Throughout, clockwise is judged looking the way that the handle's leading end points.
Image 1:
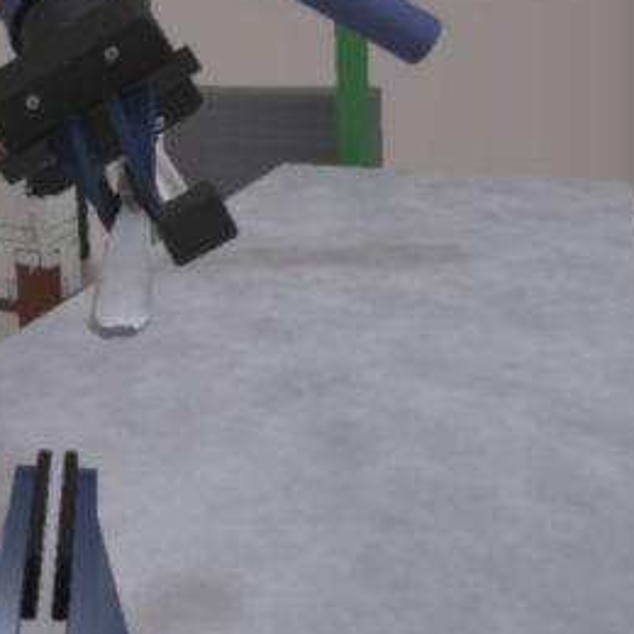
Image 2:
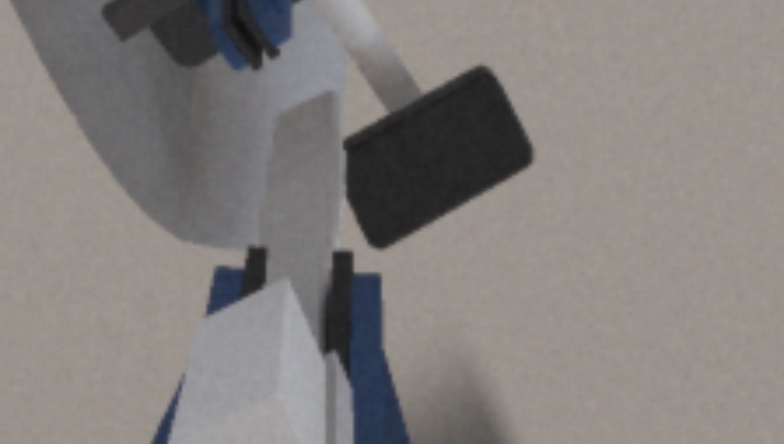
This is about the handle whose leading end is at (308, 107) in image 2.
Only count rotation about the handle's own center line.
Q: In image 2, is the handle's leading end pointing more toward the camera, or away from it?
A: Away
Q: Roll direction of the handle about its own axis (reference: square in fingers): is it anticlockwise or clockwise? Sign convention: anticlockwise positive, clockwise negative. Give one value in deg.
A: +29
